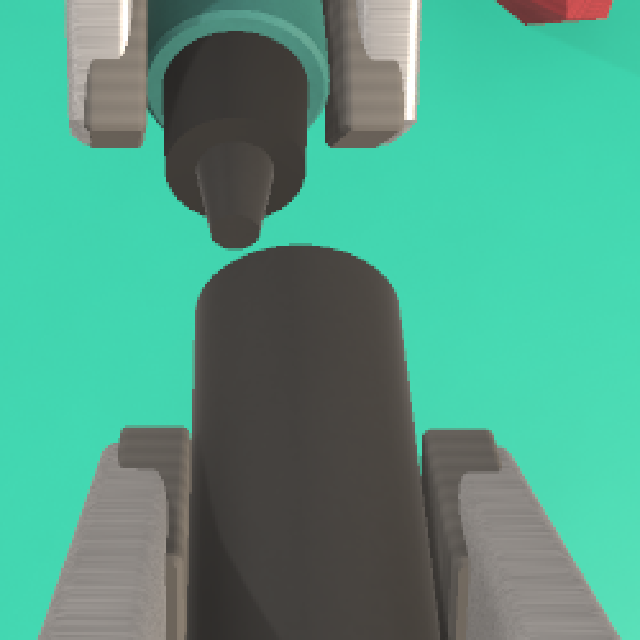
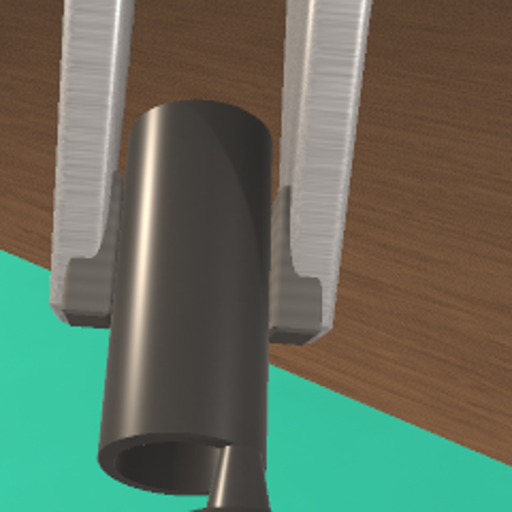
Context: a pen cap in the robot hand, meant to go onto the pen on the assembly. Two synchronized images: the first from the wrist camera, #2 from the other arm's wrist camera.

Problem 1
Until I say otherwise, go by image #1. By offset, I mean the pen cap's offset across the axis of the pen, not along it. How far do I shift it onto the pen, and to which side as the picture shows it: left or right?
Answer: 6 mm to the left

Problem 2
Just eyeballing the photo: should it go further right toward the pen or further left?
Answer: It should go further left.

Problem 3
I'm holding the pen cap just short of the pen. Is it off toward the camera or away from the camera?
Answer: It's off away from the camera.
